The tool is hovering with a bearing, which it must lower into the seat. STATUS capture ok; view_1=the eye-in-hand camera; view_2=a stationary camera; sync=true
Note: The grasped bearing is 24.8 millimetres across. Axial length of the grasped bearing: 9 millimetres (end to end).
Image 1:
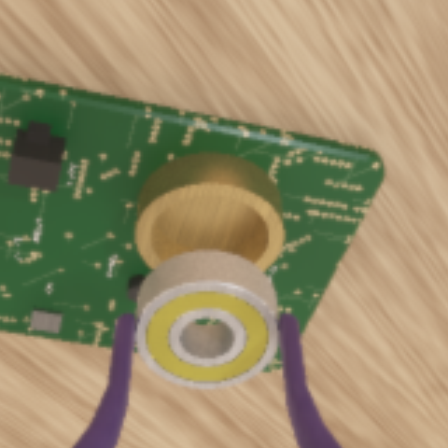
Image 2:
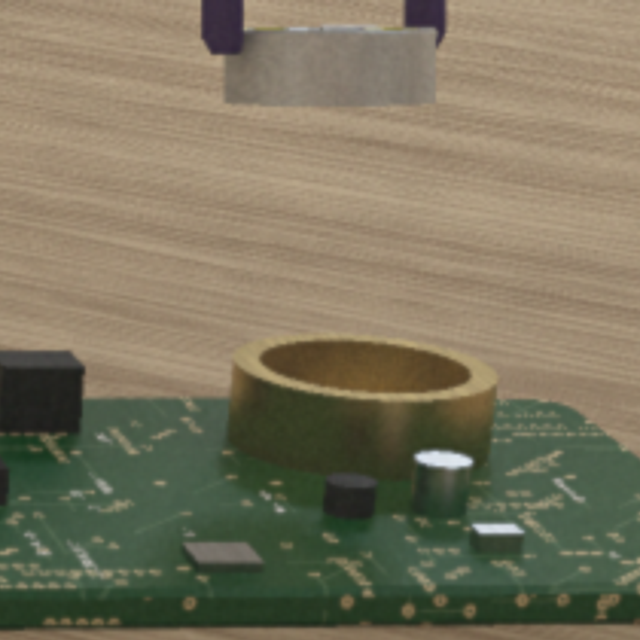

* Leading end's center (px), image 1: (207, 305)
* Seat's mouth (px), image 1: (209, 238)
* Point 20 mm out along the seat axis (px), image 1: (210, 312)
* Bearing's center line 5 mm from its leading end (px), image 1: (207, 324)
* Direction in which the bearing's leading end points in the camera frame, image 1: [0.00, -0.56, 0.83]
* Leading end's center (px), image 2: (329, 102)
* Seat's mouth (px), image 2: (365, 366)
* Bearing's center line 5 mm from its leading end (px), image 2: (329, 59)
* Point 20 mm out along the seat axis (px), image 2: (382, 198)
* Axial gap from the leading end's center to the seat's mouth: 28.8 mm
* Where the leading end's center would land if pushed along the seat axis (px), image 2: (306, 340)
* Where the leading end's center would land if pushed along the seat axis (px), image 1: (207, 195)
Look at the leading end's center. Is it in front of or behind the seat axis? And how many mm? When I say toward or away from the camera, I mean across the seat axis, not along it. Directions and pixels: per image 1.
In front, 12.5 mm
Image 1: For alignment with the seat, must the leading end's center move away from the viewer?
Yes
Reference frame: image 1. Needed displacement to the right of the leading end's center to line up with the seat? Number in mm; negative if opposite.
+0.6
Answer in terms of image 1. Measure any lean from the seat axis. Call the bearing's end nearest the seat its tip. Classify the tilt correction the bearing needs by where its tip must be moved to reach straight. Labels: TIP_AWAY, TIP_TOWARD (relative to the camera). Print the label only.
TIP_TOWARD
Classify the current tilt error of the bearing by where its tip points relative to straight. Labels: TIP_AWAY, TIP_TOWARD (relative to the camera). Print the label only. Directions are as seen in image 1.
TIP_AWAY
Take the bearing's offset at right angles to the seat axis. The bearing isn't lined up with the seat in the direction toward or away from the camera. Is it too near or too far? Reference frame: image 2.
Too far
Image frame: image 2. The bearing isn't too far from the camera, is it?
Yes, it is.
